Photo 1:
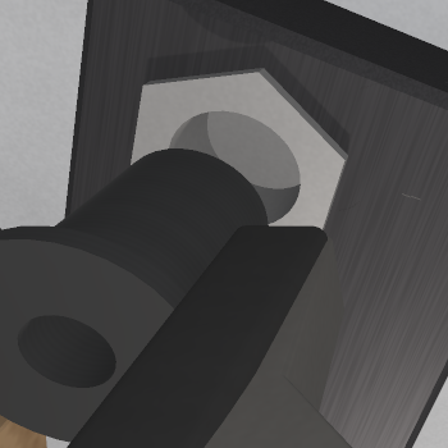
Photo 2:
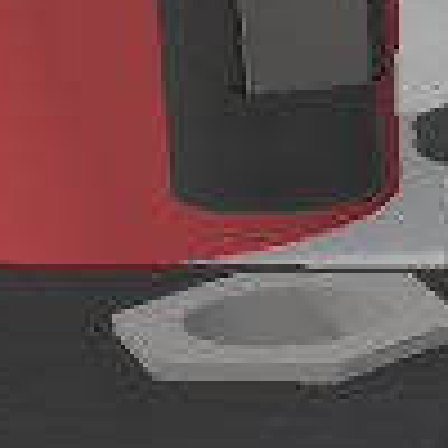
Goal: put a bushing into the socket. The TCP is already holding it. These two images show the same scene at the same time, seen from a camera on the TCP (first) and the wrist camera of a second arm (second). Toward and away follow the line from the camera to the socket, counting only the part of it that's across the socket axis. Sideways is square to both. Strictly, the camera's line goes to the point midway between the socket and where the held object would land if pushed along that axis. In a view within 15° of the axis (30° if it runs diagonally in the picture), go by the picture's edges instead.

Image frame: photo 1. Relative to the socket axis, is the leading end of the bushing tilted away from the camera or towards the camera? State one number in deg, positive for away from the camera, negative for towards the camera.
0
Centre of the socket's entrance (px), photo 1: (234, 171)
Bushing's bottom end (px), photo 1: (194, 214)
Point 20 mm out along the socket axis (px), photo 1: (153, 260)
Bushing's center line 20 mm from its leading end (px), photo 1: (88, 329)
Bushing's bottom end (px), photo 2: (276, 185)
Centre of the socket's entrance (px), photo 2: (287, 316)
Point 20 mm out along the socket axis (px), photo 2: (267, 73)
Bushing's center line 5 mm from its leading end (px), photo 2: (272, 124)
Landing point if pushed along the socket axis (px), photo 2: (286, 315)
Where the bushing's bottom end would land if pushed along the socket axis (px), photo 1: (234, 171)
